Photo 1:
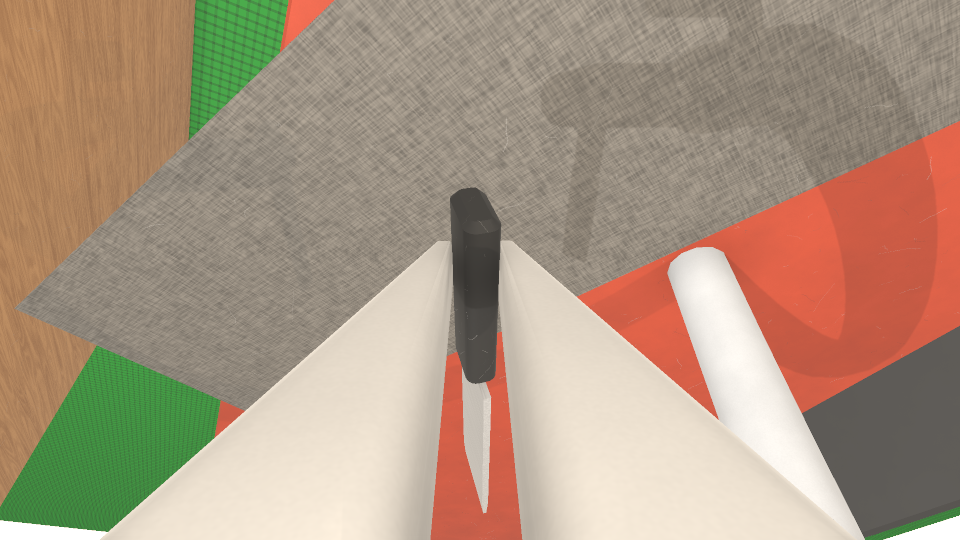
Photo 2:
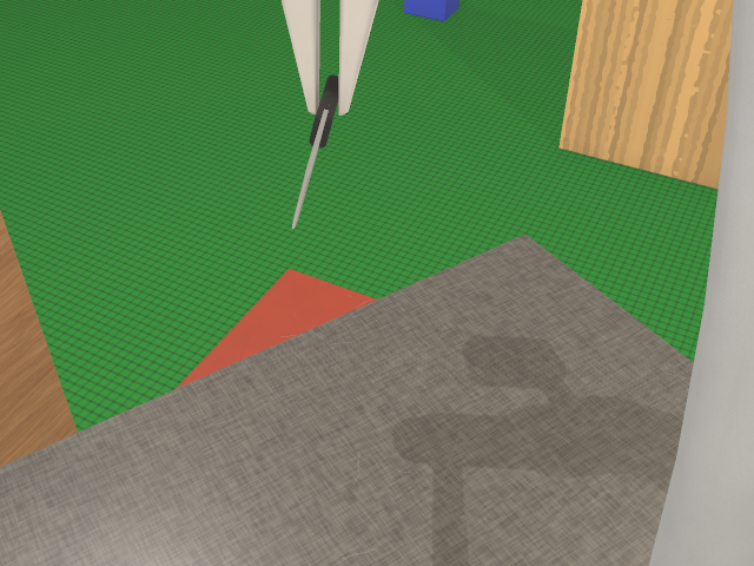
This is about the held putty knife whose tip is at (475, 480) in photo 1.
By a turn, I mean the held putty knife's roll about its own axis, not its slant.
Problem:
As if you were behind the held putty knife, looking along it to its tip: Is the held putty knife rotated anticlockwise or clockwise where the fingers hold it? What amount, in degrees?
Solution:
anticlockwise, 15.2°
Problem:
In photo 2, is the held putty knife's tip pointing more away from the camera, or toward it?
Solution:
toward
